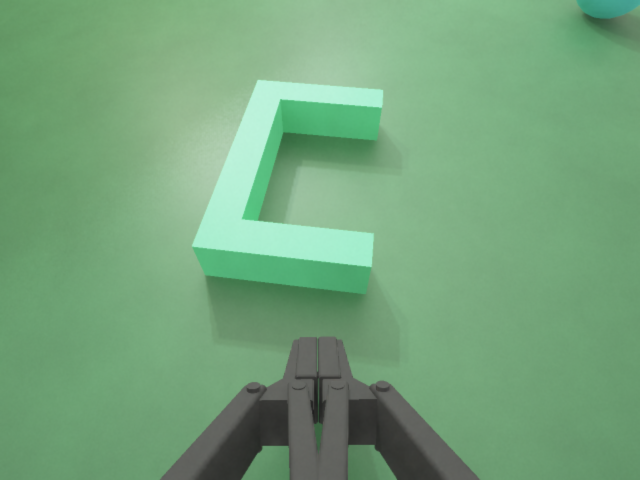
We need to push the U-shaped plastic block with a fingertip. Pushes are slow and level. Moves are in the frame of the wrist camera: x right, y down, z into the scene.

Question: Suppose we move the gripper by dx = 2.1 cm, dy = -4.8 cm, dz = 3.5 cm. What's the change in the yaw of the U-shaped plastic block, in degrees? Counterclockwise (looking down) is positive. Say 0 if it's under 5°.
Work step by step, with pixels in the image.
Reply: The push goes from [317, 357] to [358, 247].
In the image, it goes mostly up.
The center of mass is at [284, 170].
The push's line passes right of the center of mass.
Pushing up, right of the center of mass, turns it counterclockwise.
Answer: 11

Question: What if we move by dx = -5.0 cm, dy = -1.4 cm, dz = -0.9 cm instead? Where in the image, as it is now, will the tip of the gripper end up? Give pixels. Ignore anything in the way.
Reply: [200, 329]

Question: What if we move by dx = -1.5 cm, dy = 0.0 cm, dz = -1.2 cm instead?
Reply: [282, 365]
